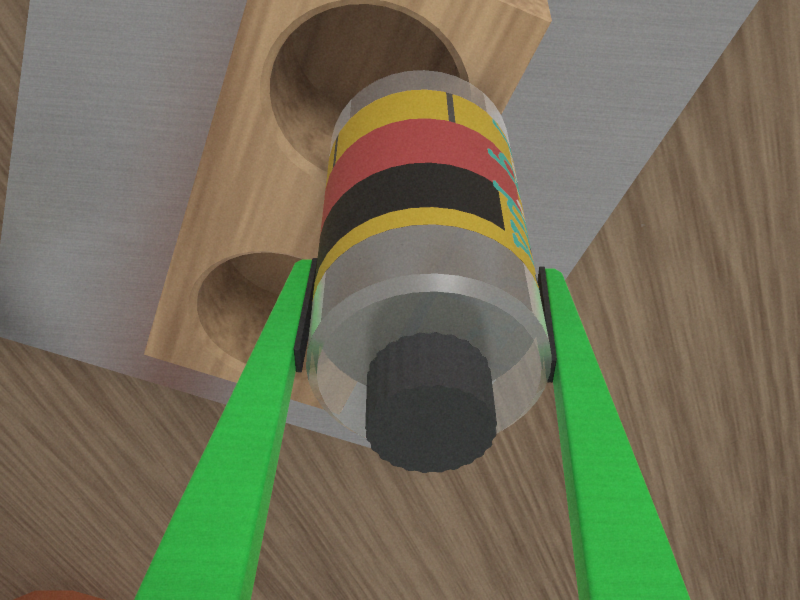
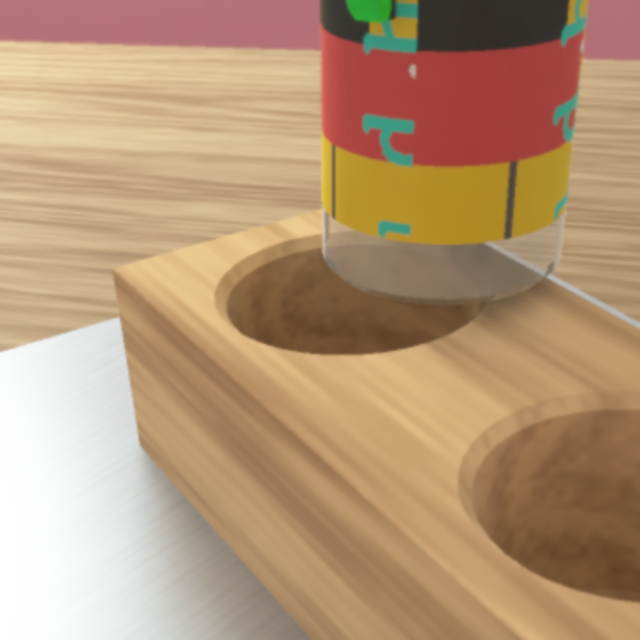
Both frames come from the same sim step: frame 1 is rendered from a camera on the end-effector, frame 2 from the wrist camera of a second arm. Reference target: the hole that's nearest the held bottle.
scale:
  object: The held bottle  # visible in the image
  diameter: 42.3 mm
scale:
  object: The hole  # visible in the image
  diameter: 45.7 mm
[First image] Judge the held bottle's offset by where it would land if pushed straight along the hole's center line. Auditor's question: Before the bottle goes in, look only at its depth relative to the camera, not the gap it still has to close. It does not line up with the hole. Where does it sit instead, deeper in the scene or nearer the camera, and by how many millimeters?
Deeper in the scene, 9.0 mm
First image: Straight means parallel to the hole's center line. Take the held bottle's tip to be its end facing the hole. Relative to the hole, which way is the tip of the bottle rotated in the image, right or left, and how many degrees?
Left, 3 degrees
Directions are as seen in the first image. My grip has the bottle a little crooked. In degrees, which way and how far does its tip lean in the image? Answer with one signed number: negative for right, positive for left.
3°
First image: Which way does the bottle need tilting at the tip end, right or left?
Right
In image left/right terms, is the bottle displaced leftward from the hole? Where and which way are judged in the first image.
No
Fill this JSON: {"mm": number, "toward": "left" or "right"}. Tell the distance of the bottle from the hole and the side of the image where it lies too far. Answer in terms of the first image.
{"mm": 14.0, "toward": "right"}
